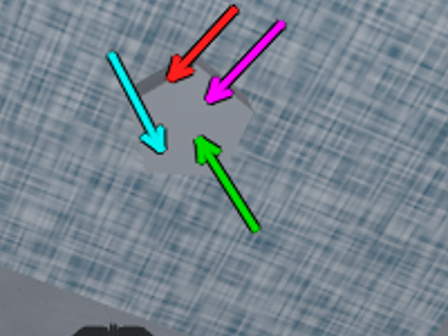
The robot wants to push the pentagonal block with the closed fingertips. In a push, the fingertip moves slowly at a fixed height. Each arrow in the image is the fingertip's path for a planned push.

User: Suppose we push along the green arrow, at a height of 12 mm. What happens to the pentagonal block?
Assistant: It slides along with almost no turn.
